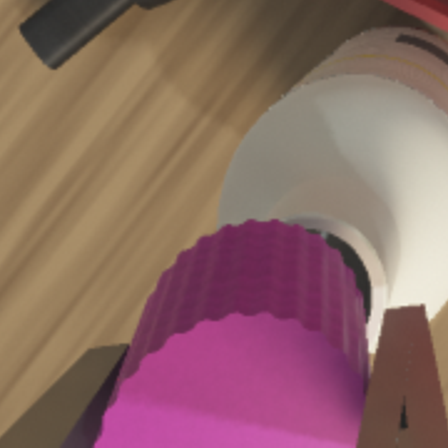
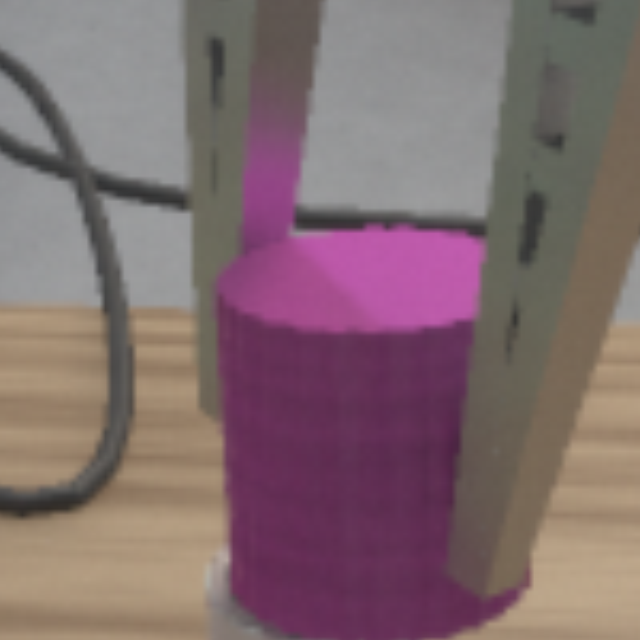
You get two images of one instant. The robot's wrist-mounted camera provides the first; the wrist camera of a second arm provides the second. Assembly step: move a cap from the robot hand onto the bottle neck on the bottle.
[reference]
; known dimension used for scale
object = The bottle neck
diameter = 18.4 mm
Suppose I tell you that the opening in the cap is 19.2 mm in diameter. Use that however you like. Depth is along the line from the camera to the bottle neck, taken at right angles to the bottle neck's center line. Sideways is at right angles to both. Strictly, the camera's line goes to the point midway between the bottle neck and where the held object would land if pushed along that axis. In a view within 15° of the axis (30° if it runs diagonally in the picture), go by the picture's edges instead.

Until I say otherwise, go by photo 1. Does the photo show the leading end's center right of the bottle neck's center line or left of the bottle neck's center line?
left

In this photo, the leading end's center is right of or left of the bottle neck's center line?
left

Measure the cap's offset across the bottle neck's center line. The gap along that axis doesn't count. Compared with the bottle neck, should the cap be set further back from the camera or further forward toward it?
Further forward

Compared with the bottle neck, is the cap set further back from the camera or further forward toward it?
Further back
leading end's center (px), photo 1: (253, 335)
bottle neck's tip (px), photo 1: (305, 300)
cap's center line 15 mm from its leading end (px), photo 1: (244, 401)
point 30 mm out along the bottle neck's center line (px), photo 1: (247, 418)
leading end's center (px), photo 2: (380, 574)
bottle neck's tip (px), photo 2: (315, 575)
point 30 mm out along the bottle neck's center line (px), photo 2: (317, 257)
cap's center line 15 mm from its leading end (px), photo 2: (376, 405)
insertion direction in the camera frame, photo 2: [-0.01, 0.86, 0.52]
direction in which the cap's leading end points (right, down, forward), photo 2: [0.03, 0.93, 0.37]
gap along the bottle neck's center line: 2.2 mm
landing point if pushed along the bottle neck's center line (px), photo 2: (380, 595)
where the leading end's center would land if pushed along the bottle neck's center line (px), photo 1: (257, 328)
